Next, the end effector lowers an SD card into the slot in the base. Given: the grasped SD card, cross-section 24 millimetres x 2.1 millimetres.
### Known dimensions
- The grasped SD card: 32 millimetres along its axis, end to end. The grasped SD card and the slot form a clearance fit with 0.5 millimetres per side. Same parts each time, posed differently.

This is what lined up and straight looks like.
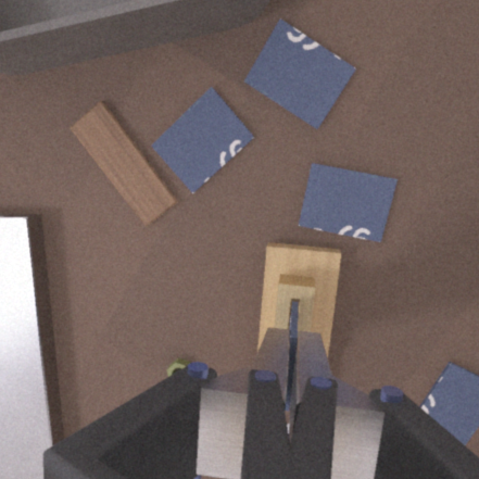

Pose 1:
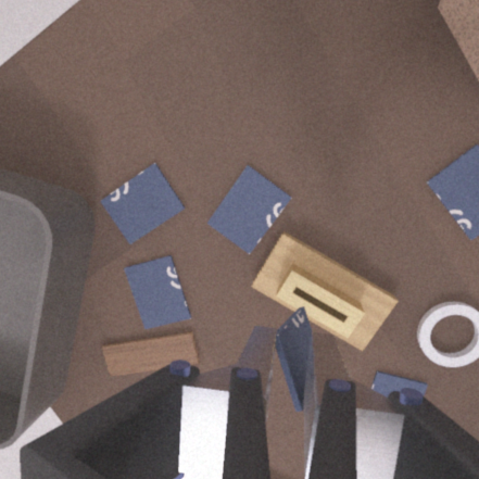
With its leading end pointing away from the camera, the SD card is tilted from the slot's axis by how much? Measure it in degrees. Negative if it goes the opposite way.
4
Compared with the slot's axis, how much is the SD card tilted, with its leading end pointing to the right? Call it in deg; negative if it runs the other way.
14
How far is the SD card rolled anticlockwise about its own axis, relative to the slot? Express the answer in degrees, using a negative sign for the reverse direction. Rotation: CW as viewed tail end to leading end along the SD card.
-41
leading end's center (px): [311, 338]

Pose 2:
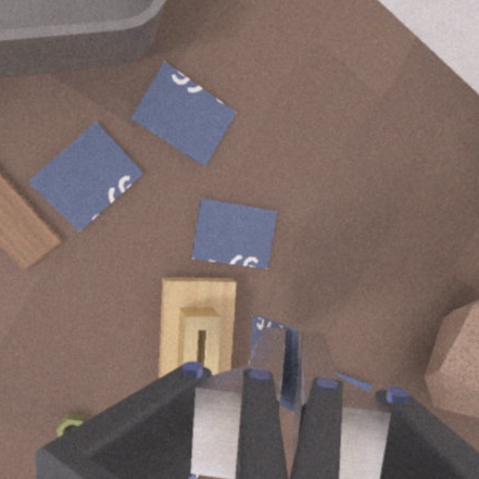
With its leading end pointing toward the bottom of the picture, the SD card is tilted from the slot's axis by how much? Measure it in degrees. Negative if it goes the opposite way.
7
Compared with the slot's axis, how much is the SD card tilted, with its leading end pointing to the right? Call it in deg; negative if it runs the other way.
-5
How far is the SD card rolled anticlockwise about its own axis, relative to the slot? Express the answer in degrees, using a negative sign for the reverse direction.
0
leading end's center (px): [253, 348]

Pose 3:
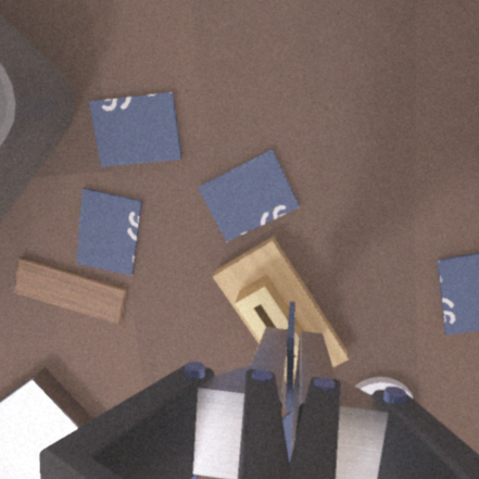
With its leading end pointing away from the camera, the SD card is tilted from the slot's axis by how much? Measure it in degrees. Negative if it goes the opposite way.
4
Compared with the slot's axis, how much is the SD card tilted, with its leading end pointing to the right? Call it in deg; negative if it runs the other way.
1
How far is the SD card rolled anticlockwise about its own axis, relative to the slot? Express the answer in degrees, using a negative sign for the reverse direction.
-32
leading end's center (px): [291, 333]

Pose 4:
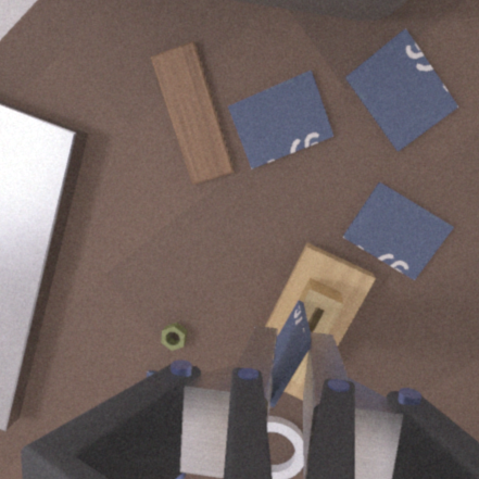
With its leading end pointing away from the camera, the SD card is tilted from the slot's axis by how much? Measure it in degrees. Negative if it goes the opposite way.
-2
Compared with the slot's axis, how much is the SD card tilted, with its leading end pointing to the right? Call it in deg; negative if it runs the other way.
-5
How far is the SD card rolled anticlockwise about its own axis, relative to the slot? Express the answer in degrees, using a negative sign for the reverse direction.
-3
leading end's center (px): [285, 328]

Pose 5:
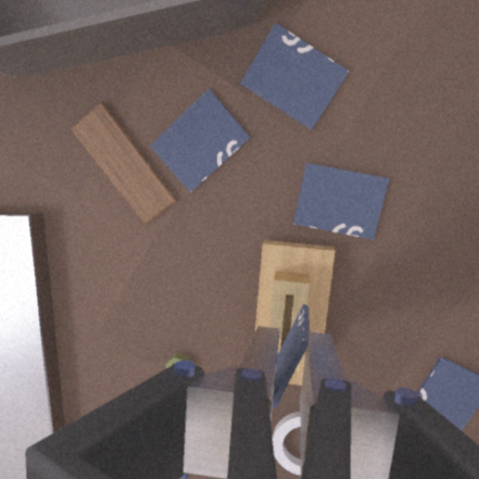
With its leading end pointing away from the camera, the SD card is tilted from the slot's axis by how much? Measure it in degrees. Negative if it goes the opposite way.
0
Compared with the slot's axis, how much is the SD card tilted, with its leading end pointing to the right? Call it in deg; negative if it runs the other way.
0
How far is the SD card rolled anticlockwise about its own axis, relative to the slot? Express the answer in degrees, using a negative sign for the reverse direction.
-19
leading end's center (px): [291, 333]

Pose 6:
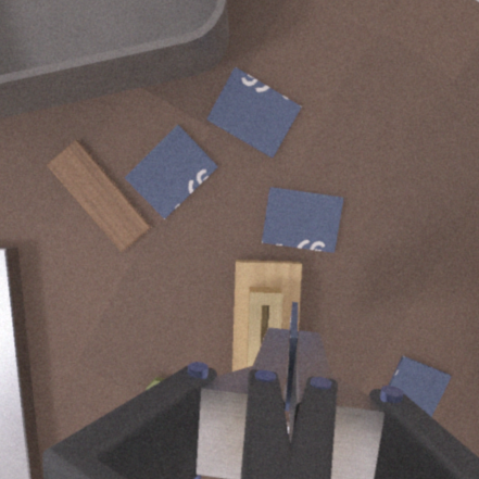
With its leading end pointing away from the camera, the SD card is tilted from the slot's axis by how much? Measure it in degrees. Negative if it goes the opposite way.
-4
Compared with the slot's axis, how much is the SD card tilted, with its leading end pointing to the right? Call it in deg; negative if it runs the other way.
9
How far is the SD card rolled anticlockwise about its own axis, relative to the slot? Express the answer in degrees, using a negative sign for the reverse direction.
-3
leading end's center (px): [291, 333]

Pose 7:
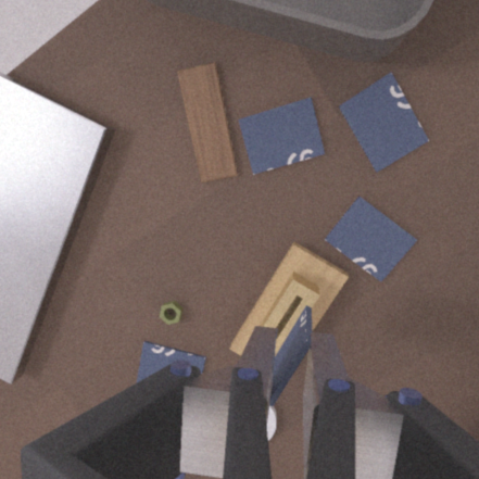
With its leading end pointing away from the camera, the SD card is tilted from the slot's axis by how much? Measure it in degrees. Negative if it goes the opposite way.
0
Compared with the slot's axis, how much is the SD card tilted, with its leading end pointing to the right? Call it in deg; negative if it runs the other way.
0
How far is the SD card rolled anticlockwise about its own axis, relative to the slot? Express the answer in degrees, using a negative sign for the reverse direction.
2
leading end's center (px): [292, 333]
